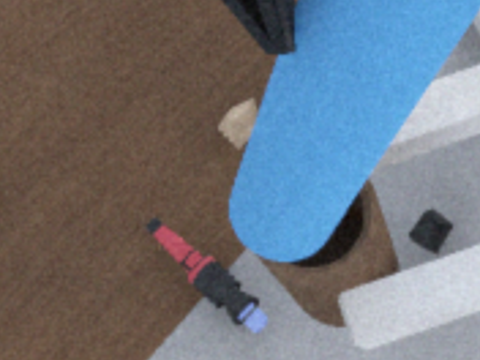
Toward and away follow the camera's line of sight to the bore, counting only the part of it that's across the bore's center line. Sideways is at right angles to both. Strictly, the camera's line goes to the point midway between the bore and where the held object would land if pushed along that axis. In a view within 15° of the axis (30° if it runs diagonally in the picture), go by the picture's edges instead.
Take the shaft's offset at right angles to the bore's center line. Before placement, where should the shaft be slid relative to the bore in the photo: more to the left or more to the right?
It should be slid more to the right.
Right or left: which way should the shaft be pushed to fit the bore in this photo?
It should be pushed to the right.
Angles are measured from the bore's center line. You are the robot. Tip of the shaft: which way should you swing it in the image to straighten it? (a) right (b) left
a
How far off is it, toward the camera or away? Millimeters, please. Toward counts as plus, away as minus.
+1.8 mm
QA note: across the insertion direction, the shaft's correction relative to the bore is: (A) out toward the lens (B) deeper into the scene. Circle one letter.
B
